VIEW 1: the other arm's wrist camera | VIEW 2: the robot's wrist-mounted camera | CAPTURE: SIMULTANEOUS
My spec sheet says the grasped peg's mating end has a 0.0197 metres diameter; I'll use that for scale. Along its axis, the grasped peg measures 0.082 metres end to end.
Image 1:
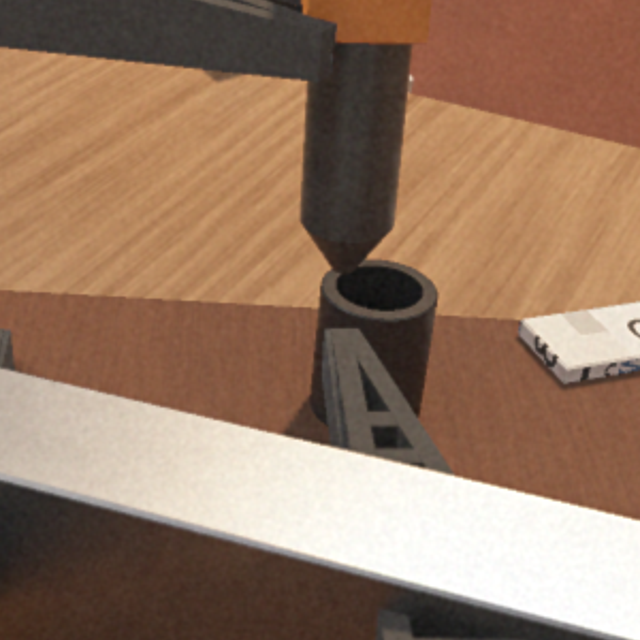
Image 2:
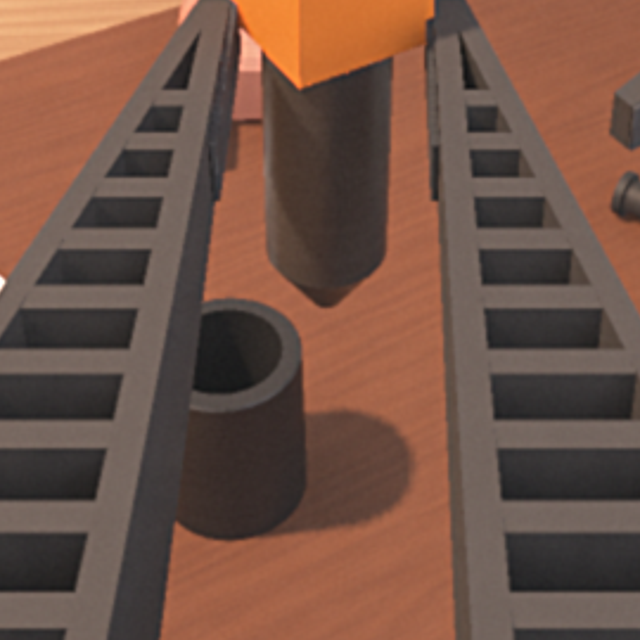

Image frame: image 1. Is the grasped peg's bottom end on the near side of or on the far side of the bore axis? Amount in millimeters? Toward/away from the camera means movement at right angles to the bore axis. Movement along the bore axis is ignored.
near side, 15.7 mm

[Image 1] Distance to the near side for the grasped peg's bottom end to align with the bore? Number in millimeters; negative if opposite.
-15.7
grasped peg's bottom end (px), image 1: (343, 268)
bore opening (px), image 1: (379, 287)
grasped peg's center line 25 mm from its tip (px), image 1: (351, 161)
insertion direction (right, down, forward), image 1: [-0.04, 0.84, 0.54]
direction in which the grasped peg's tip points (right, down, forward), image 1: [-0.01, 0.84, 0.55]
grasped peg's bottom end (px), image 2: (326, 298)
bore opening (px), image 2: (224, 350)
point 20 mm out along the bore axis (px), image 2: (217, 262)
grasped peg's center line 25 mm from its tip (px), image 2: (326, 182)
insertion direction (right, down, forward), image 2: [0.00, 0.85, 0.53]
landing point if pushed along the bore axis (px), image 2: (327, 354)
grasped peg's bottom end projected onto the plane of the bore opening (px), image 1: (337, 320)
